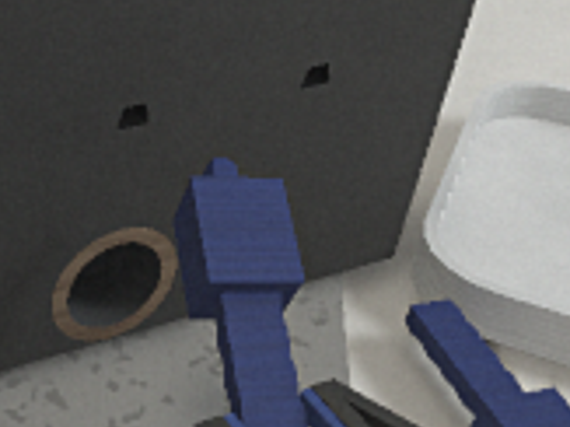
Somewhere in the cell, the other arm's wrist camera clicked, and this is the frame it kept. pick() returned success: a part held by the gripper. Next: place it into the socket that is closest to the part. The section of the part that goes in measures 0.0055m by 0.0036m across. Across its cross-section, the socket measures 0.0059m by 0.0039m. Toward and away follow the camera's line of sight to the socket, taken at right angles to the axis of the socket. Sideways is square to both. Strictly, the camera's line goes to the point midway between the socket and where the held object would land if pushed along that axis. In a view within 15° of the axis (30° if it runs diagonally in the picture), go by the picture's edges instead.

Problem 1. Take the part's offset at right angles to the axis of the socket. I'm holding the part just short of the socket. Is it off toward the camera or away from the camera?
It's off away from the camera.

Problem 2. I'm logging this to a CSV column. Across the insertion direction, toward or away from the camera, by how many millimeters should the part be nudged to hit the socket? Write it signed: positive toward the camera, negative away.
8.0

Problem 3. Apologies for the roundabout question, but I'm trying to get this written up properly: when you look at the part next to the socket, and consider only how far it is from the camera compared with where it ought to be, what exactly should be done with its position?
Move it closer to the camera

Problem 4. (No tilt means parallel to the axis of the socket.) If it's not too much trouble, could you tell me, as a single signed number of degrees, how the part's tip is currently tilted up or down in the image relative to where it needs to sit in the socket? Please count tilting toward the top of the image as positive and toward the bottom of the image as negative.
+28°
